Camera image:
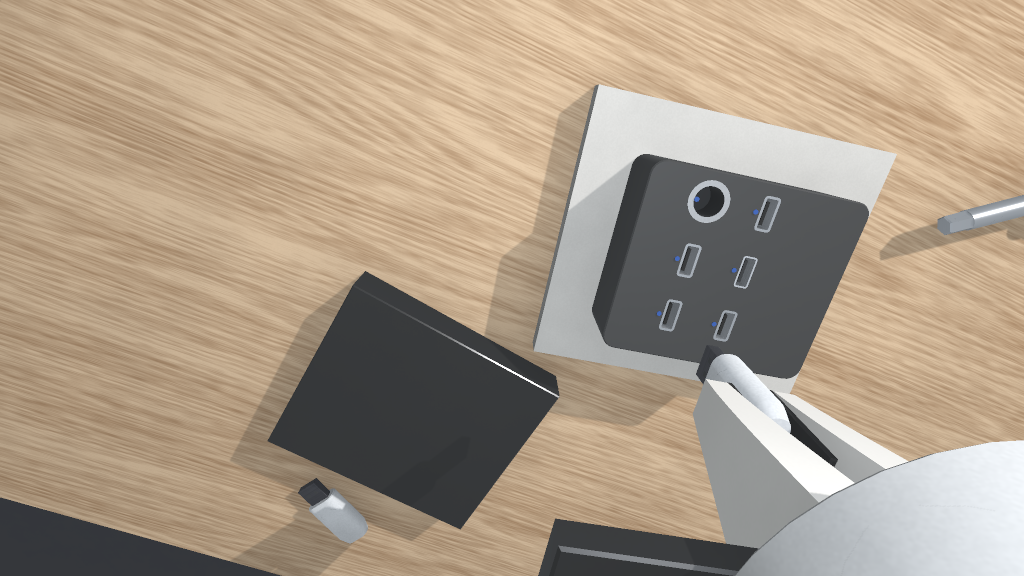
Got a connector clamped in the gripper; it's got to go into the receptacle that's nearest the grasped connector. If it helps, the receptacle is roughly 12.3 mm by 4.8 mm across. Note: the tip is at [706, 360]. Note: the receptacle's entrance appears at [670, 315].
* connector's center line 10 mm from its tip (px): [718, 375]
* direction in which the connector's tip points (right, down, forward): [-0.02, -0.33, 0.94]
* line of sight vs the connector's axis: 35°
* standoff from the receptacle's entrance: 40.6 mm
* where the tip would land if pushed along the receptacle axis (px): [670, 315]
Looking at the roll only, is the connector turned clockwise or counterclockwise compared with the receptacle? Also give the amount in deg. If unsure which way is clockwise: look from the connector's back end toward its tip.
0°
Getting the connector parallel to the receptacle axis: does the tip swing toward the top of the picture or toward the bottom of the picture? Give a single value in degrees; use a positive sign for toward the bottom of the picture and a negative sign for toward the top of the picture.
0
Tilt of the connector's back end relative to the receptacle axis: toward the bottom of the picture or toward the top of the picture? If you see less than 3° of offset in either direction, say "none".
none
